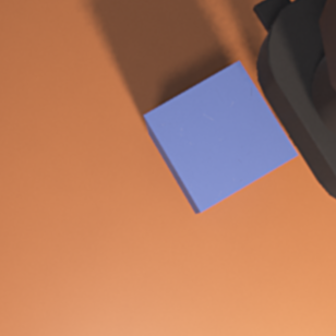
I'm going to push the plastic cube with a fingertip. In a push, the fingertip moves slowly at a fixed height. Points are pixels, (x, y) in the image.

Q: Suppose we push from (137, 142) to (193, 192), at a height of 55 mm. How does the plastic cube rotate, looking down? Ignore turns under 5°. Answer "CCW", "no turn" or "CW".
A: CCW
